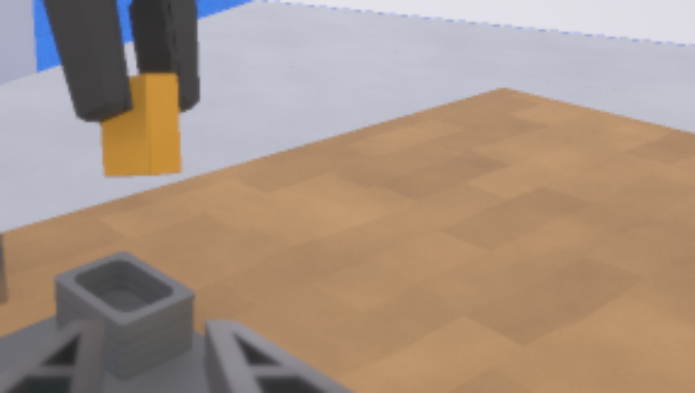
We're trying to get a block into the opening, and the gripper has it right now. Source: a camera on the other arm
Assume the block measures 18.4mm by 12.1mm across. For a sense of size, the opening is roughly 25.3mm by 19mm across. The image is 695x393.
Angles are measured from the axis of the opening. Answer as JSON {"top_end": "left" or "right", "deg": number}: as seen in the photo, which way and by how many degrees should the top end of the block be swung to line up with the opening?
{"top_end": "right", "deg": 3}

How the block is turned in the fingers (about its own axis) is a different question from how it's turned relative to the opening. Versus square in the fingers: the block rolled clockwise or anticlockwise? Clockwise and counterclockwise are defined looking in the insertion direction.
anticlockwise

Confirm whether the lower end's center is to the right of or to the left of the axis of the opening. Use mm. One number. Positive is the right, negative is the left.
+5.3

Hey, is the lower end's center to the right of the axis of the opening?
yes

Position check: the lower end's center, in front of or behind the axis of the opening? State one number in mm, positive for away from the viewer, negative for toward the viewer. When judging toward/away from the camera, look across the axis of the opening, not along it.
+9.6

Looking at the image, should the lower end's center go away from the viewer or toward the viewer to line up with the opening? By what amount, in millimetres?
9.6 mm toward

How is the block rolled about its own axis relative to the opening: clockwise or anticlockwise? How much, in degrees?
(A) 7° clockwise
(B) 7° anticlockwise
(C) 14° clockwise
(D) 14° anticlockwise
B

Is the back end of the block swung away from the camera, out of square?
Yes

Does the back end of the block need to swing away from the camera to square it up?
No
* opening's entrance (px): [123, 284]
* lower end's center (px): [142, 175]
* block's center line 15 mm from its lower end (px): [139, 118]
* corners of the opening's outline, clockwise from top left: [67, 277], [122, 257], [180, 291], [124, 315]
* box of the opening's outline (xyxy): [67, 257, 180, 315]
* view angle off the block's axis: 88°
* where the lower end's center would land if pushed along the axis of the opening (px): [142, 267]
